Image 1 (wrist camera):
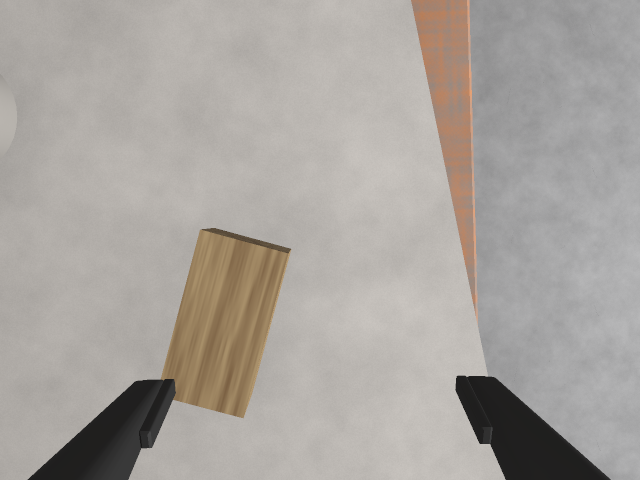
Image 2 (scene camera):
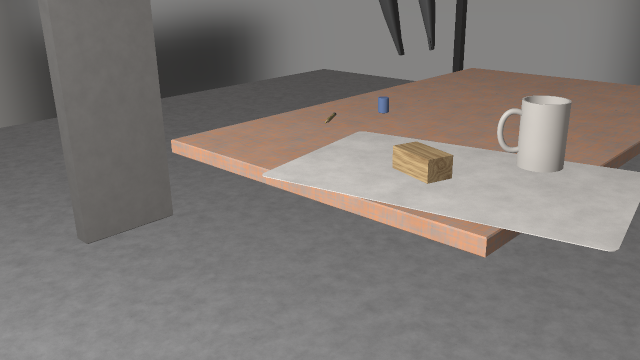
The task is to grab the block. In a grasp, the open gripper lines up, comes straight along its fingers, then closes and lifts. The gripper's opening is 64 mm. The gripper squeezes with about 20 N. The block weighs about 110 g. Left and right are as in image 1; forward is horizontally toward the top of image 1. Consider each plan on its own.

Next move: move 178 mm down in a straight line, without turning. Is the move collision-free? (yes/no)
no

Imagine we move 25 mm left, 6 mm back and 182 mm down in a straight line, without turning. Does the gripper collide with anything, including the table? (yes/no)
yes

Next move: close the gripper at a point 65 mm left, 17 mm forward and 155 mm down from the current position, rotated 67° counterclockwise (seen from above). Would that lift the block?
No.

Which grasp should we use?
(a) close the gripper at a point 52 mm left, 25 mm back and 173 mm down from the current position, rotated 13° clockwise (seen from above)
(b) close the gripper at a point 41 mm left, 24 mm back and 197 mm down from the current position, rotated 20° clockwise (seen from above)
(a)

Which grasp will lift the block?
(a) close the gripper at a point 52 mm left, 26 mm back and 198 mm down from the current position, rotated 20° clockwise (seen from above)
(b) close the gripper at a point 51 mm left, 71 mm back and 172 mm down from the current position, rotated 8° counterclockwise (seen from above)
(a)

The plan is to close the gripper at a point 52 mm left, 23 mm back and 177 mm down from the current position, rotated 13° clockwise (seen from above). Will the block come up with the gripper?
Yes

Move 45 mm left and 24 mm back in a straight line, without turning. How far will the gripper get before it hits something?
All the way

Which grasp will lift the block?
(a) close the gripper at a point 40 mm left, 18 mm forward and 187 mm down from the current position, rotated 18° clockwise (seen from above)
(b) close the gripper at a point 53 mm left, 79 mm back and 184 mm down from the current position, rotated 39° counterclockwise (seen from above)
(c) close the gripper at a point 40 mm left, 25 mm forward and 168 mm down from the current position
(a)

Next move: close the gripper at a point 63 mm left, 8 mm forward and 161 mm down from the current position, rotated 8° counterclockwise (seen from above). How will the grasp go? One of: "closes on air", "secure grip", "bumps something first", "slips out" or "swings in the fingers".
closes on air

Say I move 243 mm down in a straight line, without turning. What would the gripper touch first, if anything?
The block

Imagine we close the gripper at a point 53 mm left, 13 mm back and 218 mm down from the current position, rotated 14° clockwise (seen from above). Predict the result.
A finger hits the table on the way in.

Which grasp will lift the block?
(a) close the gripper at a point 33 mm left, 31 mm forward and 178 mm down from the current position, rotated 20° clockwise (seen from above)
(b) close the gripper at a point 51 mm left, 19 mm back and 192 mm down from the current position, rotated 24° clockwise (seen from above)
(b)
